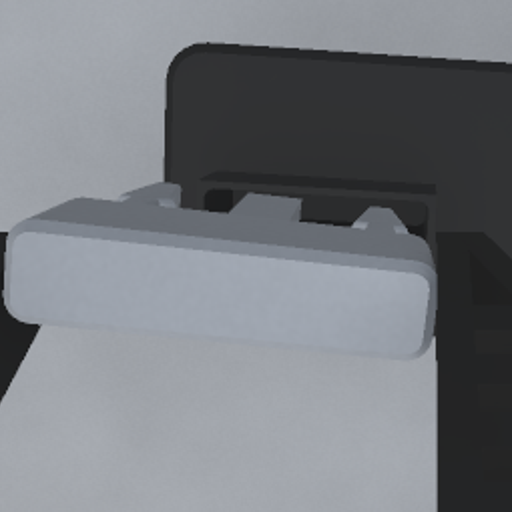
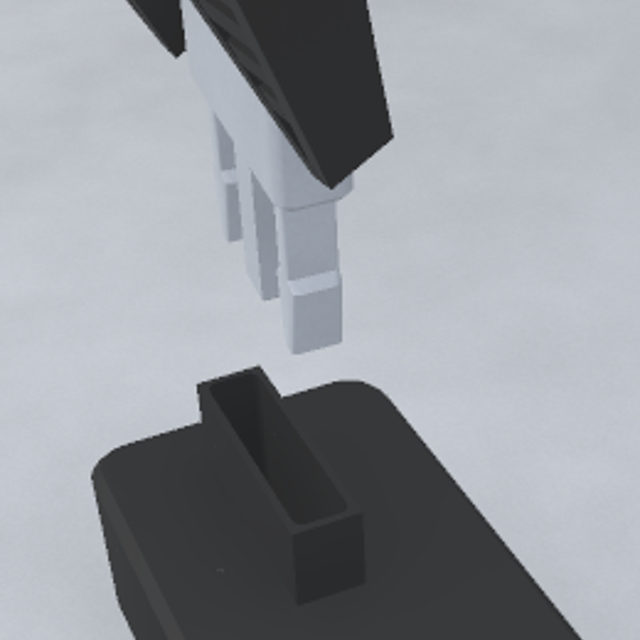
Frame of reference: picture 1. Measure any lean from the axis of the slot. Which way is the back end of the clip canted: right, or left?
It's canted right.
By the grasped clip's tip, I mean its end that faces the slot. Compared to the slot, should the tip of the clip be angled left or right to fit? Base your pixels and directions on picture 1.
Right.
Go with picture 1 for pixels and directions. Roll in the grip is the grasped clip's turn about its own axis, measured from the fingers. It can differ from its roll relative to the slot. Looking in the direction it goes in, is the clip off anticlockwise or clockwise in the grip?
clockwise
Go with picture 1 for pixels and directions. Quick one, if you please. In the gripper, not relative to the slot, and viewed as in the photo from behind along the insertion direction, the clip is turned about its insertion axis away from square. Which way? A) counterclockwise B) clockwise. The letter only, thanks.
B
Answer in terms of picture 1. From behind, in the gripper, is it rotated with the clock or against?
with
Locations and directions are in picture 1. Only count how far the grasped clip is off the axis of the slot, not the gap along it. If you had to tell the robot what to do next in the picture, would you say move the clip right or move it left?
I'd say move it right.
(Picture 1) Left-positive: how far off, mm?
3 mm
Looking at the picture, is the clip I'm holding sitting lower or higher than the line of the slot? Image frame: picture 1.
higher
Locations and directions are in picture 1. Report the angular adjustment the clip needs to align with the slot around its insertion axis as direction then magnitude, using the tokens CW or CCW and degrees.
CCW 4
